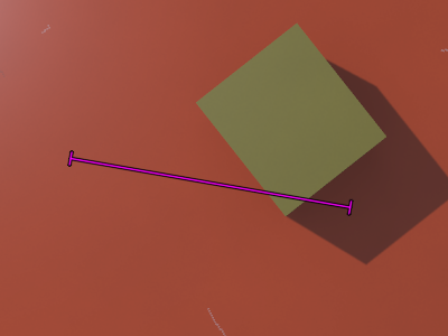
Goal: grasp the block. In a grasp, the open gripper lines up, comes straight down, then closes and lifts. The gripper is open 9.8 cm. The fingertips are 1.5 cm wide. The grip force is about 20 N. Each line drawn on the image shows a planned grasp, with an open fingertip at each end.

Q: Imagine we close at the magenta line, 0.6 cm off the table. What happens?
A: It slips out as the fingers close.
